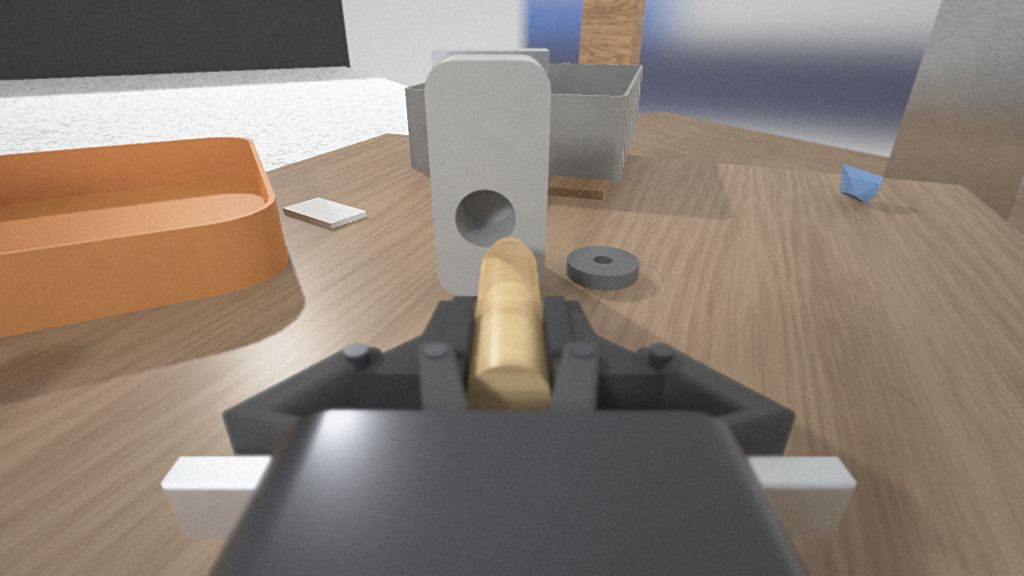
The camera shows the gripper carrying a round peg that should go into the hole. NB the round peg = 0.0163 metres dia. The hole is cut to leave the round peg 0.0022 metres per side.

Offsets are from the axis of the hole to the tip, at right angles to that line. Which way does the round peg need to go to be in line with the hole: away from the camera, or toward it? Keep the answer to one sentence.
It needs to go toward the camera.
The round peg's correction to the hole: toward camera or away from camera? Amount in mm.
Toward camera, 3.9 mm.
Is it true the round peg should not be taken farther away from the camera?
Yes
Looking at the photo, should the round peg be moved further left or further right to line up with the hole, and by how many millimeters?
Further left, 8.3 mm
